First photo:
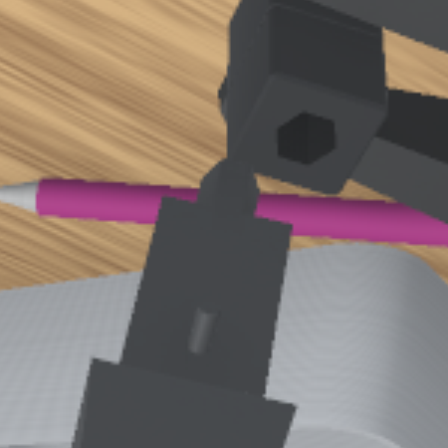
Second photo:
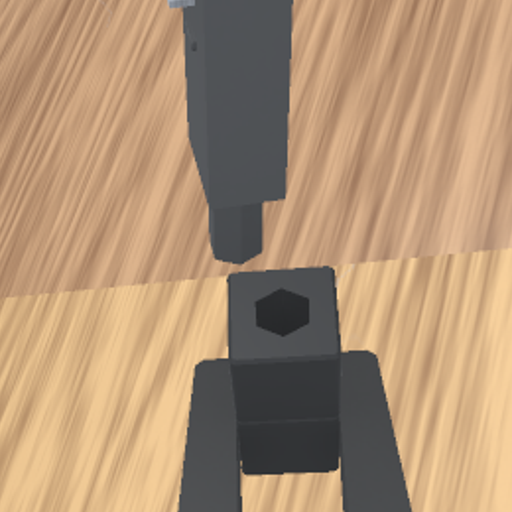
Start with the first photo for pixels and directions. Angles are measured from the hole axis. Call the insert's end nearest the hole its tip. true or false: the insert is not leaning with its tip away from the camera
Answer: false
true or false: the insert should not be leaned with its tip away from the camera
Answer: true
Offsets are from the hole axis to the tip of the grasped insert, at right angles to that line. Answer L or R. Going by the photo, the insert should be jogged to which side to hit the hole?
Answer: R
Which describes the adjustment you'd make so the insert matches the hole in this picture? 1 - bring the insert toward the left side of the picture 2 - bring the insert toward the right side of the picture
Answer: 2
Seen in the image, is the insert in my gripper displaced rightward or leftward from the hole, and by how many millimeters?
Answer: Leftward, 7.7 mm
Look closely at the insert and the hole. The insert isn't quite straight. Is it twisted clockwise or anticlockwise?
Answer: anticlockwise
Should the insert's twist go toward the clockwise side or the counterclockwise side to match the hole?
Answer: clockwise
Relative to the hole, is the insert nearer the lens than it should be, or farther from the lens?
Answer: Farther
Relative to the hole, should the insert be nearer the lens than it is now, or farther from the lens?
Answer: Nearer
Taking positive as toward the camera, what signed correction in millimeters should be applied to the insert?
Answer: +1.7 mm
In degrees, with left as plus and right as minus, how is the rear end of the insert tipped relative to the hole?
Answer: +6°
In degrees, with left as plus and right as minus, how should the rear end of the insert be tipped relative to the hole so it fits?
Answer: -6°
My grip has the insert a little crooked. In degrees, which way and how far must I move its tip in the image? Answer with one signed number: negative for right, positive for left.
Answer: 6°
